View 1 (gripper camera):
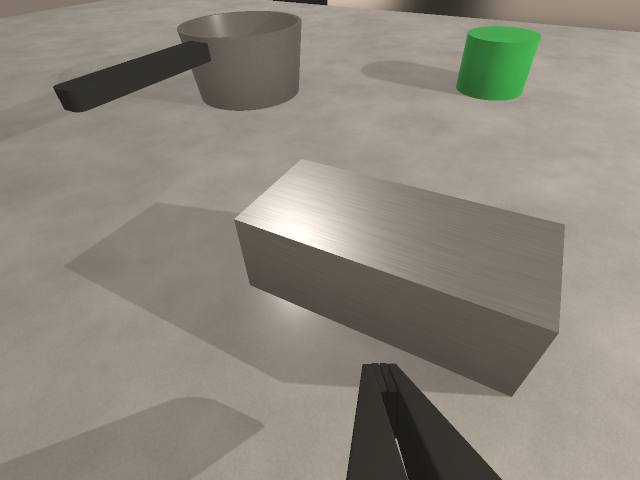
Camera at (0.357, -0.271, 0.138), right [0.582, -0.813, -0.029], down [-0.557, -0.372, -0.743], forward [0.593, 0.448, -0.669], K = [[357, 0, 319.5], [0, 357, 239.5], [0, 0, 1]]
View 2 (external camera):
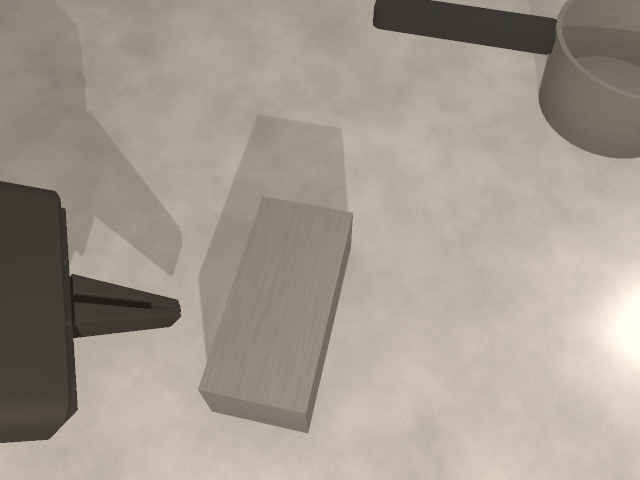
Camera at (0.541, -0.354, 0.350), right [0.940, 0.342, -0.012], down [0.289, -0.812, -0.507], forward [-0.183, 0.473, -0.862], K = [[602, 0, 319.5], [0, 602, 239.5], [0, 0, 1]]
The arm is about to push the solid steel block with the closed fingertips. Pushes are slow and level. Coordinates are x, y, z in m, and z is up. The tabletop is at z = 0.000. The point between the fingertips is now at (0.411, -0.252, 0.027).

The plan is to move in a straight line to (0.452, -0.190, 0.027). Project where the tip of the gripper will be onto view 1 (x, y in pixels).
(304, 239)

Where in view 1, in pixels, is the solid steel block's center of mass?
(389, 258)

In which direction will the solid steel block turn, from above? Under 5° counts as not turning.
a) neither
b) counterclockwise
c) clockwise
c

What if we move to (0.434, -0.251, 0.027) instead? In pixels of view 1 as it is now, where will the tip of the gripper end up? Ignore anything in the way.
(407, 329)

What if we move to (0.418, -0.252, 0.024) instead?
(388, 370)
